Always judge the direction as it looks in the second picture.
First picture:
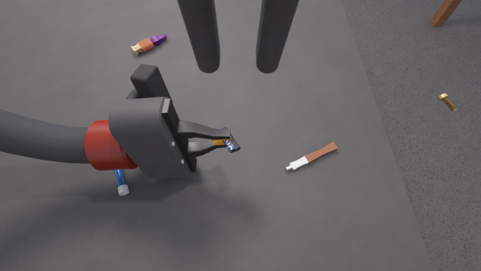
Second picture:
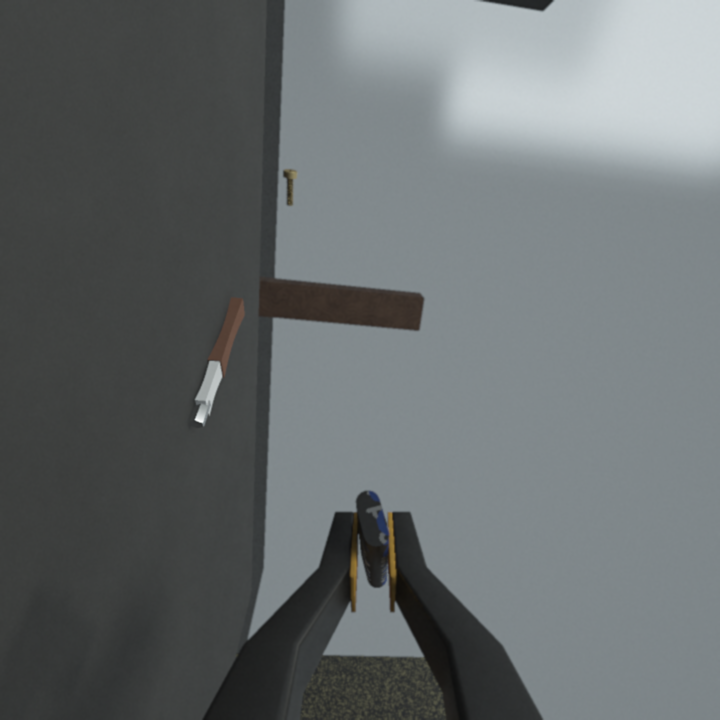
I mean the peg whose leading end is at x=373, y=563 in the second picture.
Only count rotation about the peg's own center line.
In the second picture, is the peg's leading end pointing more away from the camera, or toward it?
away

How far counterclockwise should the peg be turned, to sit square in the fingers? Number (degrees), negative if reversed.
-15
